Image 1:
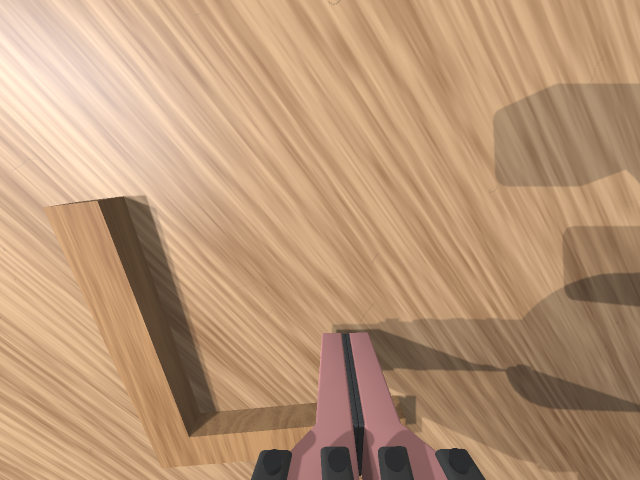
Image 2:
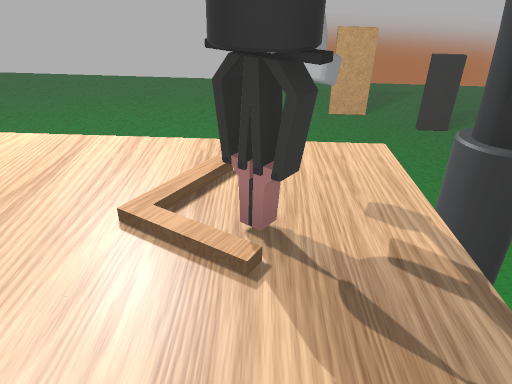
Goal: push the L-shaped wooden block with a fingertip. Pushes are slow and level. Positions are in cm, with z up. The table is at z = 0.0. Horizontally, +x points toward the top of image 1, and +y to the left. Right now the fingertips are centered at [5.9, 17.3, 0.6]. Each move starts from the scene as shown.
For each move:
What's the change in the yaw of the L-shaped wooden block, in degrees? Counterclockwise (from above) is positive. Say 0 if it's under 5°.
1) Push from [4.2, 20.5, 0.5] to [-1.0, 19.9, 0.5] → -14
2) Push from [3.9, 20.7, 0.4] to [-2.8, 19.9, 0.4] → -15
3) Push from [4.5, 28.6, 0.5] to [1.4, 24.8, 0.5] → 8
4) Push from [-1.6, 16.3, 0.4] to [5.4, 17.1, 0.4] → 32
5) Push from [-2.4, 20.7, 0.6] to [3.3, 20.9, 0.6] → 11
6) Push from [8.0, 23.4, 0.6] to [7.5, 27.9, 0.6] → 20
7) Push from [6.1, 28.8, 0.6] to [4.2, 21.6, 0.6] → -9
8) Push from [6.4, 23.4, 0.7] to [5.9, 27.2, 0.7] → 11
